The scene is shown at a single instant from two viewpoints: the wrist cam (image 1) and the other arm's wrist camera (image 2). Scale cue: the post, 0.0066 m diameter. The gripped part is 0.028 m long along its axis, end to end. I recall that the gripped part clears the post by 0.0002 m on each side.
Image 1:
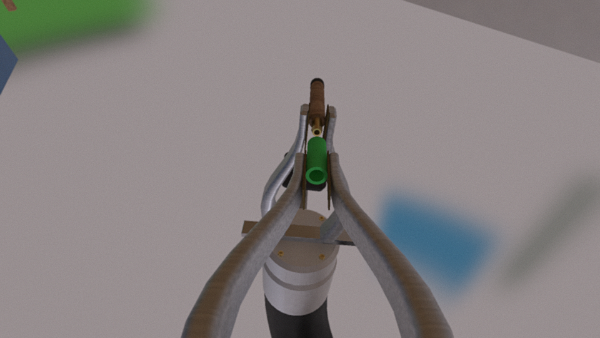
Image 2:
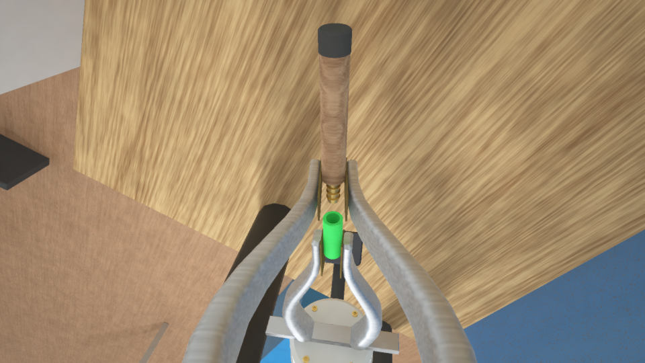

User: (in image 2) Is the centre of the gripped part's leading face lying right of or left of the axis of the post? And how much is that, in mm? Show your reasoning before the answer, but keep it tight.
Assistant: Leading end at (332, 218), post at (333, 199)
Gap along the axis ≈ 13.1 mm
Pushed straight on, it lands at (333, 199)
Its miss has a component of 0.0 px left
Scale that way ≈ 2.1 px/mm
Offset = 0.0 / 2.1 = 0.0 mm
Answer: 0.0 mm
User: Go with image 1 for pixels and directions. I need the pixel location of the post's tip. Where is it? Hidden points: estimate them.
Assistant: (316, 132)
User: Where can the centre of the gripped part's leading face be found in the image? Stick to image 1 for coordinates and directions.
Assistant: (316, 144)
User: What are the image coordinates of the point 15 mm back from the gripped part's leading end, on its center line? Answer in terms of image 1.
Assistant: (316, 159)
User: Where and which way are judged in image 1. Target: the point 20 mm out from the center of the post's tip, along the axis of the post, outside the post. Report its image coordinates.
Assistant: (316, 151)
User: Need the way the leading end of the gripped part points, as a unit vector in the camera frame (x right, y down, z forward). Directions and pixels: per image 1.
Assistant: [0.05, -0.59, 0.81]
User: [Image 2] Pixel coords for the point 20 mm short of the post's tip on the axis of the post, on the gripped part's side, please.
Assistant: (332, 227)
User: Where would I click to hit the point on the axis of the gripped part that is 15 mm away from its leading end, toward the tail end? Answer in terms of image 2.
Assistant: (332, 236)
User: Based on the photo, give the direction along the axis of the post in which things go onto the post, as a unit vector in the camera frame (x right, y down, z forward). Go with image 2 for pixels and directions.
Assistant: [-0.02, -0.74, -0.67]
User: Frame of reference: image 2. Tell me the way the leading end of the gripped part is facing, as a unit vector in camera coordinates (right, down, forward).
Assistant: [-0.02, -0.74, -0.67]
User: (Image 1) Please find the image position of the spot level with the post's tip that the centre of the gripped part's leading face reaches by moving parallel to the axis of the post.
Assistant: (316, 132)
